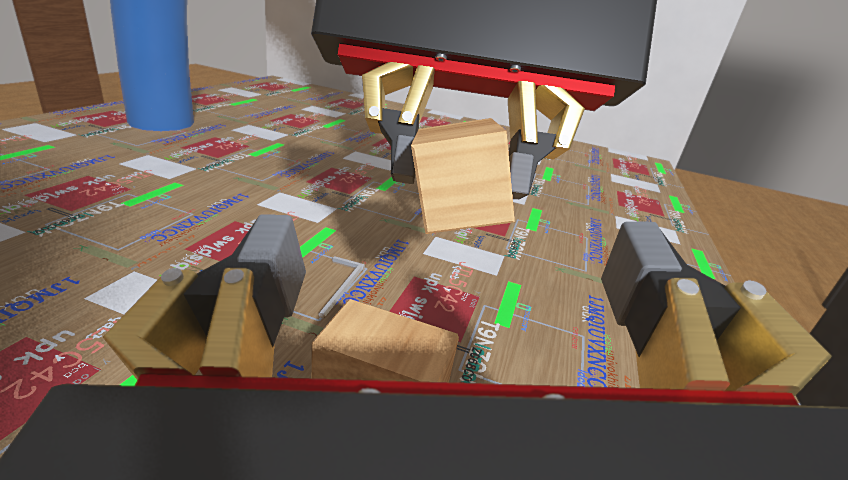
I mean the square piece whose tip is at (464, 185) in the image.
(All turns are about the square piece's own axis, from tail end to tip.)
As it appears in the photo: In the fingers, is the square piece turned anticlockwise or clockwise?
Anticlockwise
